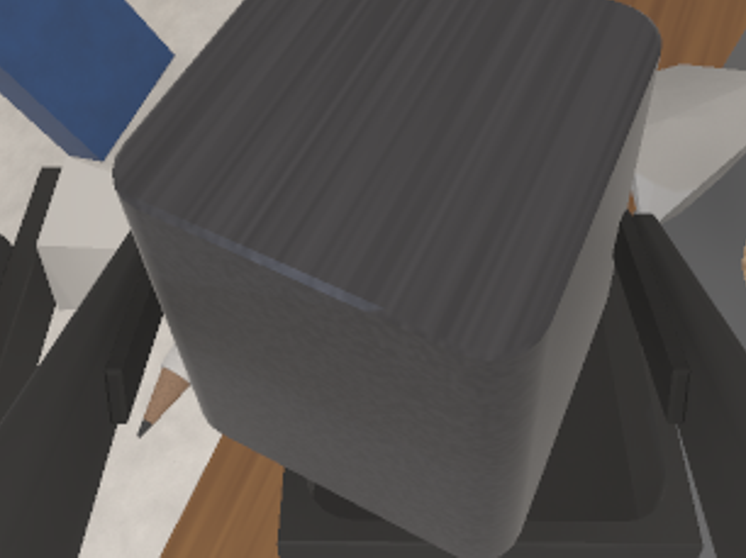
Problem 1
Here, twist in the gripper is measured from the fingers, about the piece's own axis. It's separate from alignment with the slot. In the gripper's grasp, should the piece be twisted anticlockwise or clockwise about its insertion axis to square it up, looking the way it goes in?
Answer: Anticlockwise

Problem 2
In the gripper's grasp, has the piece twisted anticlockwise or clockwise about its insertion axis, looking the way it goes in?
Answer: Clockwise

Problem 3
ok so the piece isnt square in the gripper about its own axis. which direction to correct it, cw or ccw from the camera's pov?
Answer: ccw

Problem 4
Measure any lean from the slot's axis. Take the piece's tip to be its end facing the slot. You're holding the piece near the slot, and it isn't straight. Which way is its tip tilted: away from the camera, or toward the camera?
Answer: away

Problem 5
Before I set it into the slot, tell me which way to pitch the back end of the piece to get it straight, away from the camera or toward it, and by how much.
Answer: Away from the camera by 5.5°

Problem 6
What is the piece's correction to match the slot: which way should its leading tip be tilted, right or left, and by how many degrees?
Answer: Left, 2.2 degrees

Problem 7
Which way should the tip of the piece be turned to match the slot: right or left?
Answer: Left

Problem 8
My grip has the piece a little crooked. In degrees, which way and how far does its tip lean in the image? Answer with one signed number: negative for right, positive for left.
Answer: -2.2°

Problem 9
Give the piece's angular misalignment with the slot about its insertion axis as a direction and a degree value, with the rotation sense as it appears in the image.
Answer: clockwise 26.3 deg

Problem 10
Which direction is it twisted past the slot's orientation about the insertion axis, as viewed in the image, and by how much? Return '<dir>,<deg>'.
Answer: clockwise,26.3

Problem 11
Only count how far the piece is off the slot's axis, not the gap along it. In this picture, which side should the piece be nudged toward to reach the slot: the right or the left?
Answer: It should be nudged toward the right.
